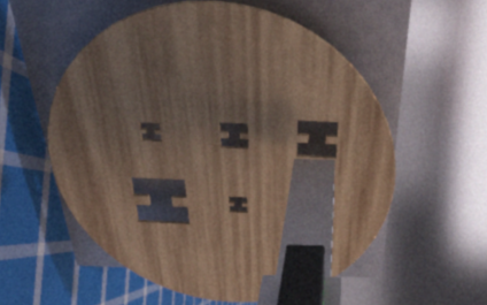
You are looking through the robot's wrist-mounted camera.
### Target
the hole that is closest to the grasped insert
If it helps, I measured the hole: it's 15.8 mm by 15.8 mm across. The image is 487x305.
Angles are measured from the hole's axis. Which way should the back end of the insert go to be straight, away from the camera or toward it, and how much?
Toward the camera, 2 degrees.
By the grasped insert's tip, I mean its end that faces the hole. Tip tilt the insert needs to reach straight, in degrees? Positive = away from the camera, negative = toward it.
+2°
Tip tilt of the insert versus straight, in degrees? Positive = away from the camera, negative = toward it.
-2°
